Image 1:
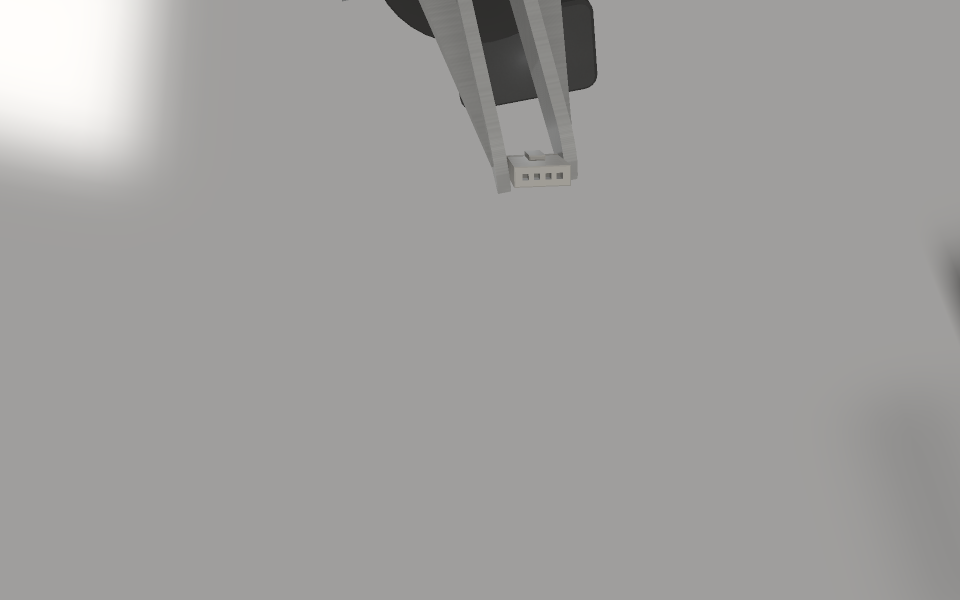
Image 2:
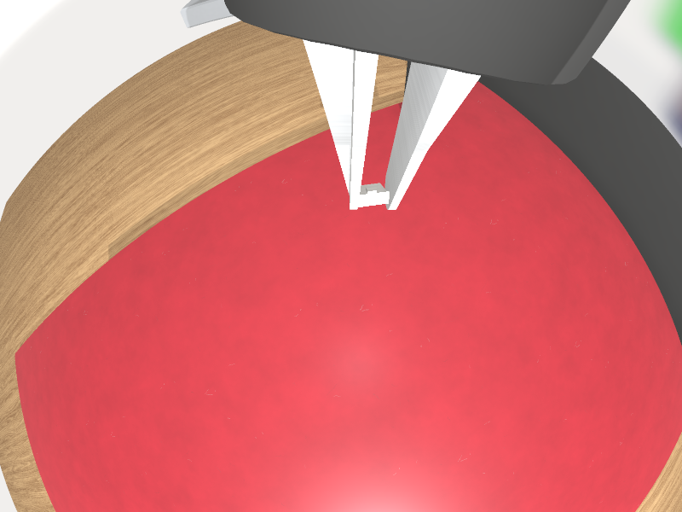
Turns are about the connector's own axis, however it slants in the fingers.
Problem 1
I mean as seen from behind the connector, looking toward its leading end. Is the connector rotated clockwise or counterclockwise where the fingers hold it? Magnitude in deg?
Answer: Counterclockwise, 8.5 degrees
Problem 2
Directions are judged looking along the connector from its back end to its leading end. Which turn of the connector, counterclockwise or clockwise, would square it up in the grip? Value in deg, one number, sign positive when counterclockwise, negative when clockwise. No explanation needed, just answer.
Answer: -8.5
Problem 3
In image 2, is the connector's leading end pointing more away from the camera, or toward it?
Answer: Away
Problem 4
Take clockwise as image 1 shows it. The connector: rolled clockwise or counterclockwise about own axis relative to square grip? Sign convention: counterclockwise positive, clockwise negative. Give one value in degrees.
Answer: -8.5
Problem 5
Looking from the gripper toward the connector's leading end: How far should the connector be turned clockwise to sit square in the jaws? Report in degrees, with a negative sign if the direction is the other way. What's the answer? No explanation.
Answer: 8.5
